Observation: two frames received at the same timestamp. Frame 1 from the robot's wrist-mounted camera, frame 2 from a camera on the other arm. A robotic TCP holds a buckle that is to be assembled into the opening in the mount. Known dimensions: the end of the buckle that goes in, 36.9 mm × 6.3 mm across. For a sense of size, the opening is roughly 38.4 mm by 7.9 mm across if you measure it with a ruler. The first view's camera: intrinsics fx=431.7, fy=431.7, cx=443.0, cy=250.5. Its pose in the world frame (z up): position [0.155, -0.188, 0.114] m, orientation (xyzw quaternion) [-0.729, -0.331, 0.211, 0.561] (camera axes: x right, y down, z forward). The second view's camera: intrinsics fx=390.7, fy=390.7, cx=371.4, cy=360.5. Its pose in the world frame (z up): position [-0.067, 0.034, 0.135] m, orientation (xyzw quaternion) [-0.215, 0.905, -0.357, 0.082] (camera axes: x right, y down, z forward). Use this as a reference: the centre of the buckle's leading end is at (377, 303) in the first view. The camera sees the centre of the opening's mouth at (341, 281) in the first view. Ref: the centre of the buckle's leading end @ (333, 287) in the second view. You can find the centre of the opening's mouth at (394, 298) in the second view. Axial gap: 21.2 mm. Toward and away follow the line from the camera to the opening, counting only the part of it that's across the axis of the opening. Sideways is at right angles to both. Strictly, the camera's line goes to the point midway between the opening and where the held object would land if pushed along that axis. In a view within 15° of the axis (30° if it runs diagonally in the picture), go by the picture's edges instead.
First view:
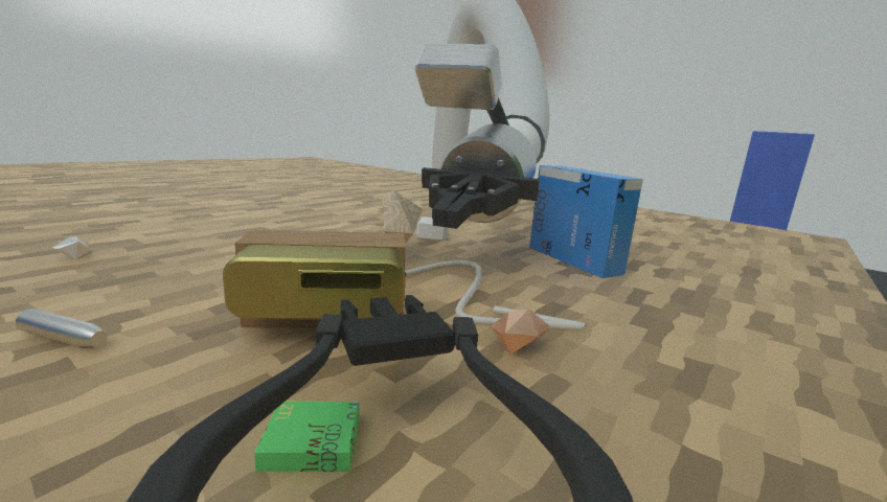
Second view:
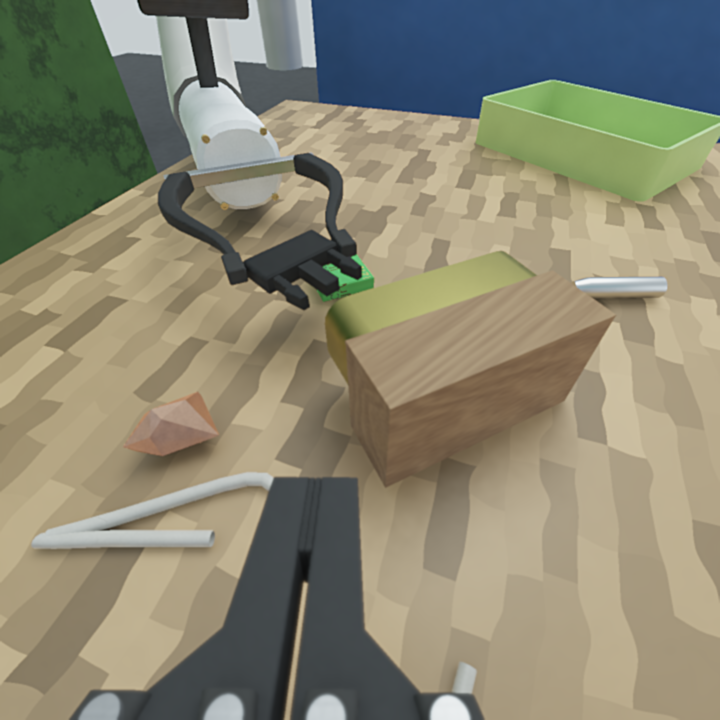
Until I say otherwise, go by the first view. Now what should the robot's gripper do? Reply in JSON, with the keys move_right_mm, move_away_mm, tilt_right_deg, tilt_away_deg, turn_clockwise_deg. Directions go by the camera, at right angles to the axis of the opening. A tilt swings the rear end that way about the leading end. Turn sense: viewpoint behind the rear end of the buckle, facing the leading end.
{"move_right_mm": -18.1, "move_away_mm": -0.1, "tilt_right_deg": -16, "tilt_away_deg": 0, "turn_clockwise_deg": -2}

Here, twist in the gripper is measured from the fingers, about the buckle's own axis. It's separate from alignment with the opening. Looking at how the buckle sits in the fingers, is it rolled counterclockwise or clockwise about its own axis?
Clockwise

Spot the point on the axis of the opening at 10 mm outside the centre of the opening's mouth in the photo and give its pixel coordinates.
(339, 288)

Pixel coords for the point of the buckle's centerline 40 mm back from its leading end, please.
(405, 348)

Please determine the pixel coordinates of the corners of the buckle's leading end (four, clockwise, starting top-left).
(340, 299), (412, 294), (411, 307), (340, 313)

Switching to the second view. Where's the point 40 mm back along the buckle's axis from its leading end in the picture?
(281, 252)

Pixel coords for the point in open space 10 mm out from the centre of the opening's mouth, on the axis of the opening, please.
(383, 285)

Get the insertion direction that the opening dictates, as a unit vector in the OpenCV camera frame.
[0.45, 0.65, -0.61]

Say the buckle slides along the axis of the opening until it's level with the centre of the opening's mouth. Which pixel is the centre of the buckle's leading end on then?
(354, 316)

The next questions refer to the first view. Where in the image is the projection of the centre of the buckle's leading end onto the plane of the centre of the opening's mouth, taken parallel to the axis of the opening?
(378, 286)

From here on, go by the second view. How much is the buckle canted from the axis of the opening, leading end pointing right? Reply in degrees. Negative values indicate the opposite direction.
15

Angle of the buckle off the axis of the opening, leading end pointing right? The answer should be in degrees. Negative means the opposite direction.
15

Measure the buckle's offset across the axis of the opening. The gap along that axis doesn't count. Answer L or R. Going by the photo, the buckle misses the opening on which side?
L

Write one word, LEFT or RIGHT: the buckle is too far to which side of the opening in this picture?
LEFT
